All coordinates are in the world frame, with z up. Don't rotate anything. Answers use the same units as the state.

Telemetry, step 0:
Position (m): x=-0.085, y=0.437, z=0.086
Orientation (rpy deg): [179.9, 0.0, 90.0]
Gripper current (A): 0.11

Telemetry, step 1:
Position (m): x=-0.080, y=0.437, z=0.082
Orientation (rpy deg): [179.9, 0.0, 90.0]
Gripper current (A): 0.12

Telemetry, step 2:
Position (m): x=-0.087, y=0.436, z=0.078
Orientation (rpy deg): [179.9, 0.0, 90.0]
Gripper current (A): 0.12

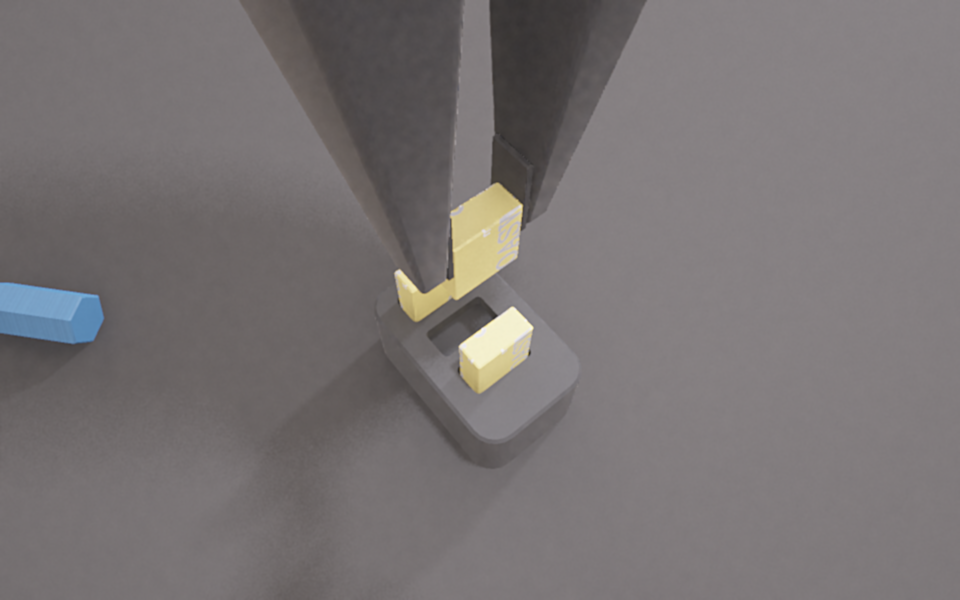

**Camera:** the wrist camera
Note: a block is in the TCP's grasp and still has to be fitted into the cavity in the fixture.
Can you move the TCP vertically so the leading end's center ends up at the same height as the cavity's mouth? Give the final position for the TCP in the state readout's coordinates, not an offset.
x=-0.087, y=0.436, z=0.037
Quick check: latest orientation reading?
[179.9, 0.0, 90.0]
